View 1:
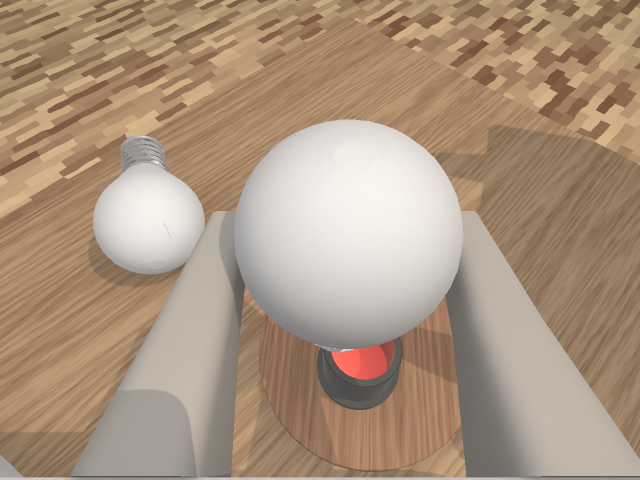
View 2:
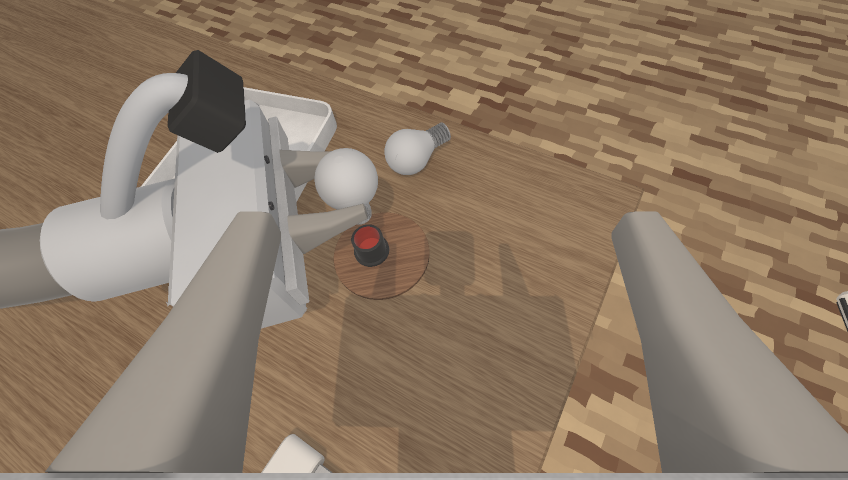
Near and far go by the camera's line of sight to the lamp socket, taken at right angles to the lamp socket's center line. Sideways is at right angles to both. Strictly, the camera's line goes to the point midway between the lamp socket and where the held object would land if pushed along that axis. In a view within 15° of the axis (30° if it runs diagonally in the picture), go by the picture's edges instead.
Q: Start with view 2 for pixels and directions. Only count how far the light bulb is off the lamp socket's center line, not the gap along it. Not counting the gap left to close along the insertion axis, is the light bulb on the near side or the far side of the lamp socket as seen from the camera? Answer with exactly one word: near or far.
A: far
